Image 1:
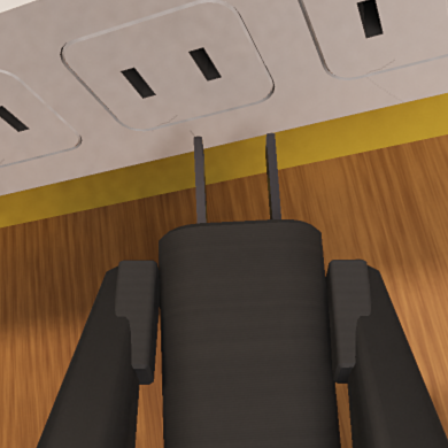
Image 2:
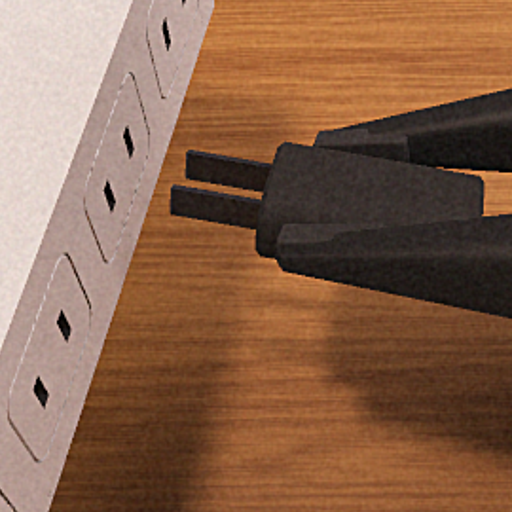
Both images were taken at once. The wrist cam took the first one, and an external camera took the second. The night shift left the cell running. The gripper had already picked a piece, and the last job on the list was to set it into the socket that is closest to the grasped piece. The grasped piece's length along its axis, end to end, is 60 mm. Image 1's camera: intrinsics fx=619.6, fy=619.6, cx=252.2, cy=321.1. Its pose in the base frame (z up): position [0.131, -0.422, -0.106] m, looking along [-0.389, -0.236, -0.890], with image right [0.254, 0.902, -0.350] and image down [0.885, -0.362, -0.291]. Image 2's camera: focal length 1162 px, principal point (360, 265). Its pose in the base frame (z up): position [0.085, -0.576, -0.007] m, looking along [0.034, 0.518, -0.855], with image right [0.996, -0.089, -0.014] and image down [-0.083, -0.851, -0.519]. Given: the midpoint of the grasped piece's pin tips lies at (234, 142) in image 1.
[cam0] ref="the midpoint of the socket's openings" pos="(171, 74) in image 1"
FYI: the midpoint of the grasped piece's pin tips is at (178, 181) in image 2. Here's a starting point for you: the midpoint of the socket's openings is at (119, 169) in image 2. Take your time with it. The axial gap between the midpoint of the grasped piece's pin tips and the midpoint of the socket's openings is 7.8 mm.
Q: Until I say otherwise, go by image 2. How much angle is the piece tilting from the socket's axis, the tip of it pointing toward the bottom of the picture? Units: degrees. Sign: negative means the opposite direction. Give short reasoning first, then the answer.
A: Tip at (178, 181)
30 mm back along its center line: (327, 207)
If it were straight, that would be at (327, 202)
The difference has a component of 5.5 px toward the bottom of the picture
At about 5.09 px/mm, that's 5.5 / 5.09 = 1.1 mm
Its back end leans asin(1.1 / 30) = 2° that way, so its tip points toward the top of the picture
=> -2
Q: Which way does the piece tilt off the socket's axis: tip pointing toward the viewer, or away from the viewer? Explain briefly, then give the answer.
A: If it were straight, the piece would be seen about 75° from end-on
It's seen about 80° from end-on
Its back end leans 80 - 75 = 5° away from the viewer, so its tip points toward the viewer
=> toward
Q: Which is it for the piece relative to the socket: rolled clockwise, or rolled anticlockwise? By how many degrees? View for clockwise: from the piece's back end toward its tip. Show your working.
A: Across its tip, its midline runs from (177, 194) to (178, 168)
Matched to the socket, that would run from (179, 190) to (177, 172)
So it's rolled about 21° clockwise
=> clockwise, 21 degrees
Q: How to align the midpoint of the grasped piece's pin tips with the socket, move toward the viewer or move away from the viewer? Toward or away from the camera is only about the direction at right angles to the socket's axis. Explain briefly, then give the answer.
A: Image 2: tip at (178, 181), socket at (119, 169)
Image 1: tip at (234, 142), socket at (171, 74)
Let g be the gap along the axis, d the offset away from image 2's camera, and s the offset downward in image 2
s ≈ 0.8 mm
In image 2 it looks 11.6 mm out along the axis: 0.95 g + 0.31 d = 11.6
In image 1 it looks 11.6 mm across the axis (right is positive): 0.89 d - 0.46 s = 11.6
Solving: g = 7.8 mm, d = 13.4 mm
=> toward
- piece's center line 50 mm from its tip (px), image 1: (251, 424)
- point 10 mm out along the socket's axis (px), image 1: (169, 124)
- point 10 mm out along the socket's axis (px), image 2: (171, 176)
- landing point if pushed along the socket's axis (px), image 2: (140, 175)
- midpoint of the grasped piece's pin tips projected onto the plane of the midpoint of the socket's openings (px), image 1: (234, 106)
